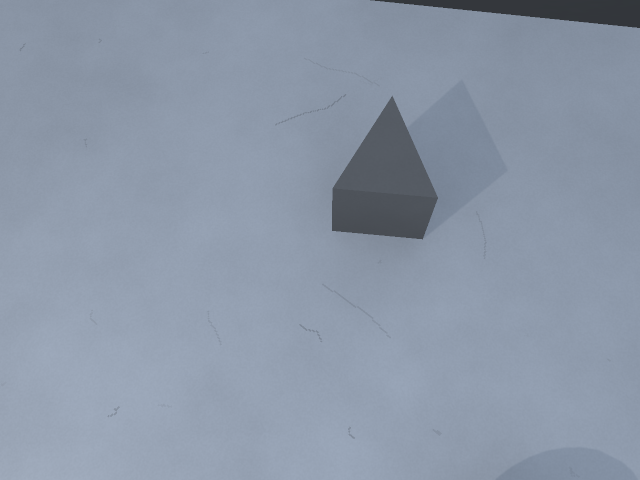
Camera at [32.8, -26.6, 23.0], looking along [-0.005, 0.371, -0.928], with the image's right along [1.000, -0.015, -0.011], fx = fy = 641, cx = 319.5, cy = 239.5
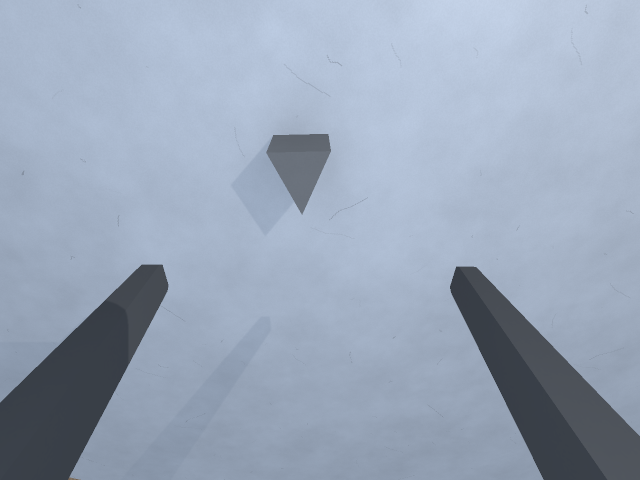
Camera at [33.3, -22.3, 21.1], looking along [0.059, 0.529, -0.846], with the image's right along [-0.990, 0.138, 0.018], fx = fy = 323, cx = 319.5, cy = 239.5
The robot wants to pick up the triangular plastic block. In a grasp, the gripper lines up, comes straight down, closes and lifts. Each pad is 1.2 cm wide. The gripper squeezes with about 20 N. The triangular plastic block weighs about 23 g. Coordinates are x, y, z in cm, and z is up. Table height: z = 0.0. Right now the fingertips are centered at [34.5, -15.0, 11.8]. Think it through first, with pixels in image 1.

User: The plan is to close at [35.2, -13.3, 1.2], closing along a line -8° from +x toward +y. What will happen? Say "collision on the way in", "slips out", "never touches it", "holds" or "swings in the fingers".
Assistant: Open fingertips: [251, 116] and [517, 144]
Their height above the table: 1.2 cm
Way in: clear.
The fingers overlap it by 2.5 cm from their tips.
Width at the pads: 0.5 cm
Once gripped, the pads press on it about 25° from head-on.
Weight: about 23 g
Center of mass: [383, 183], 2.3 cm horizontally from the middle of where it's gripped
The pads can hold that.
Answer: holds
